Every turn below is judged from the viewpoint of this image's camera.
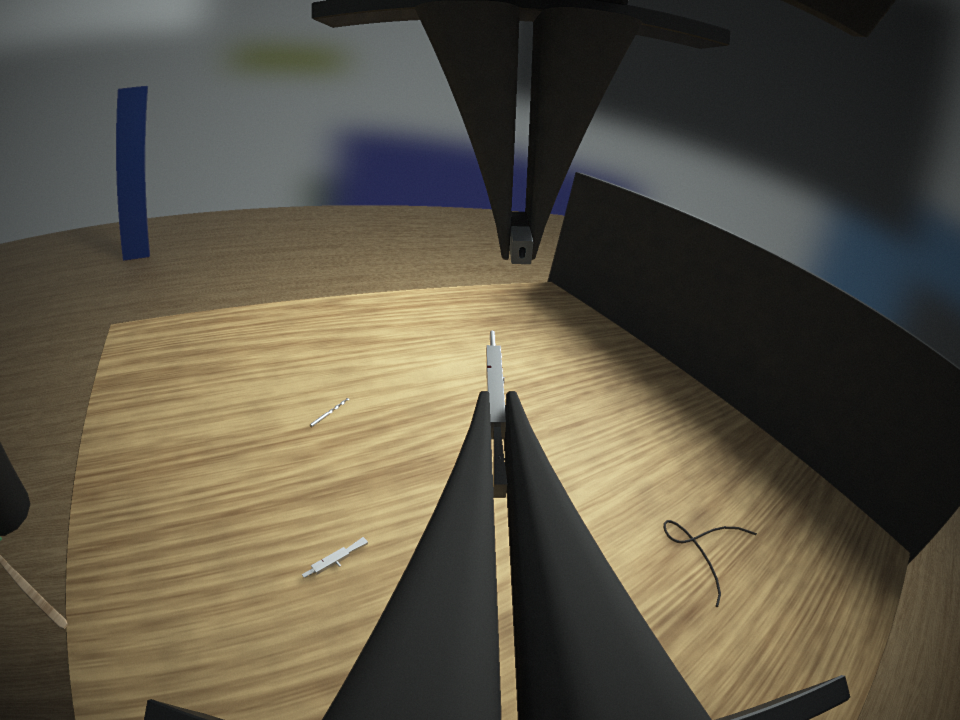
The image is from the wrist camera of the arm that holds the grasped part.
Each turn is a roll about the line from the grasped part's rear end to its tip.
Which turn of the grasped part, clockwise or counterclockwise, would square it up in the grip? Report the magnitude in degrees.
0°
